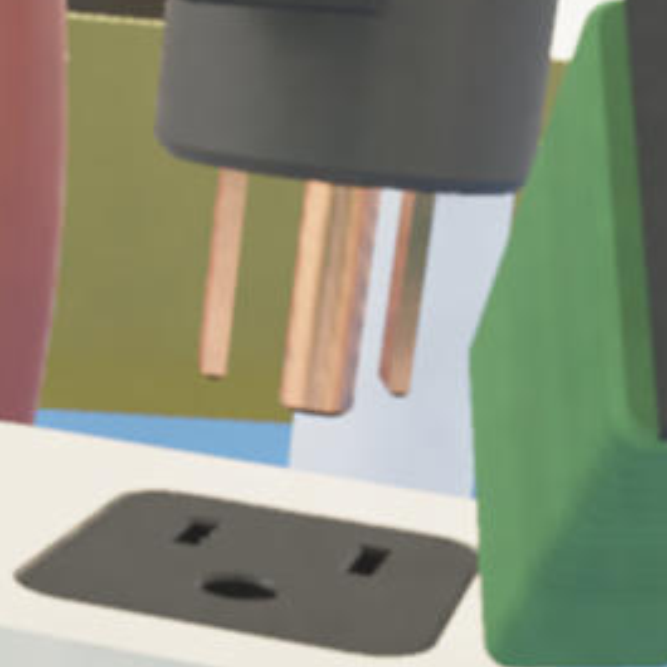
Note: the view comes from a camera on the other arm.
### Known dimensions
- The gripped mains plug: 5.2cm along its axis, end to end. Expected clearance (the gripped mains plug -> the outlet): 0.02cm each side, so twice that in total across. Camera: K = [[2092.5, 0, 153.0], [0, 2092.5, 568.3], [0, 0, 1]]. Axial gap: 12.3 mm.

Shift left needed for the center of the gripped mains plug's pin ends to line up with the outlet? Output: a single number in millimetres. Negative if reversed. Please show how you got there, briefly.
Bottom at (307, 394), outlet at (261, 563)
Gap along the axis ≈ 12.3 mm
Pushed straight in, it lands at (287, 568)
Its miss has a component of 26.5 px right
Scale that way ≈ 14.51 px/mm
Offset = 26.5 / 14.51 = 1.8 mm
Answer: 1.8

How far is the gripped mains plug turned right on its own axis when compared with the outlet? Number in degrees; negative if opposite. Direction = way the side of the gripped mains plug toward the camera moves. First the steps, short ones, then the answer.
Across its bottom, its midline runs from (202, 383) to (412, 404)
Matched to the outlet, that would run from (206, 378) to (411, 410)
So it's rolled about 18° right
Answer: 18

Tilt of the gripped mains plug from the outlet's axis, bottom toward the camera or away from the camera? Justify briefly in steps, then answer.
If it were straight, the gripped mains plug would be seen about 78° from end-on
It's seen about 80° from end-on
Its tail end leans 80 - 78 = 2° away from the camera, so its bottom points toward the camera
Answer: Toward
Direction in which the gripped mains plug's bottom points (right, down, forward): [-0.10, 0.96, 0.26]
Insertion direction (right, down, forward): [-0.09, 0.95, 0.30]
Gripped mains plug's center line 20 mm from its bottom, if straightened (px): (343, 91)
